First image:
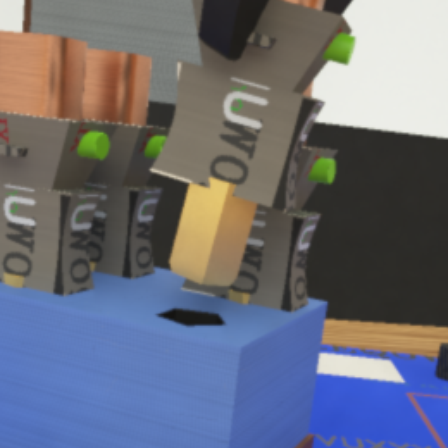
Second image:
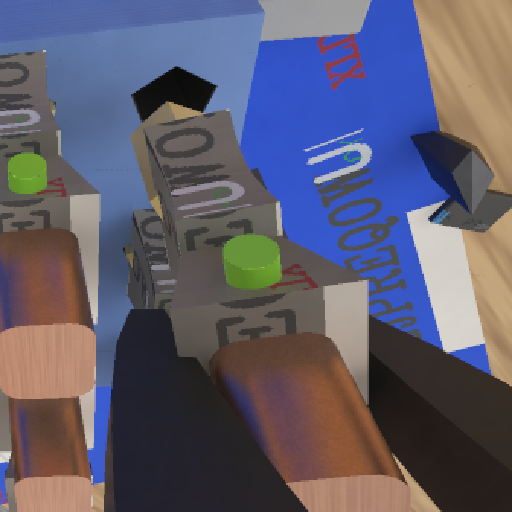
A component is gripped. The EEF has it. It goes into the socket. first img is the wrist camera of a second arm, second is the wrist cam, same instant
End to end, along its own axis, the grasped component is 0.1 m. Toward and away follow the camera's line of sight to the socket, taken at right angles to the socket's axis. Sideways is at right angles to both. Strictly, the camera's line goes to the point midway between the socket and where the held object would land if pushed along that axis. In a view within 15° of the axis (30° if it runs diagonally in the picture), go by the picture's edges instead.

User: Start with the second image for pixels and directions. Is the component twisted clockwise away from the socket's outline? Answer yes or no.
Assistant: No

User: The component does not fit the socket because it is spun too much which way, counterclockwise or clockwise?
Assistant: counterclockwise

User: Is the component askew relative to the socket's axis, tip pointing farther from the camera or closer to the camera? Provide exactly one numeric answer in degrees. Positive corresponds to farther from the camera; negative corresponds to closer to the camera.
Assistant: 9

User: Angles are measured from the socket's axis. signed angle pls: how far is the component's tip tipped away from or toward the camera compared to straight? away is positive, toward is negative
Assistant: +9°
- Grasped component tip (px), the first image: (200, 277)
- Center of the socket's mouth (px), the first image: (192, 317)
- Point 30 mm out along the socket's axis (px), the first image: (203, 214)
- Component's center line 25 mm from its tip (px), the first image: (222, 193)
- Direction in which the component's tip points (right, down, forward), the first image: [-0.27, 0.93, 0.24]
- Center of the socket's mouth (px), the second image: (172, 101)
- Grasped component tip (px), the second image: (171, 132)
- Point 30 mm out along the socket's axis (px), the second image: (204, 182)
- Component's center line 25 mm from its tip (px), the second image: (195, 192)
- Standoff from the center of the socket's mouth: 11.6 mm
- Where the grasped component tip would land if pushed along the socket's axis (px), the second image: (161, 103)
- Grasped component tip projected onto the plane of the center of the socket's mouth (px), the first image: (196, 315)
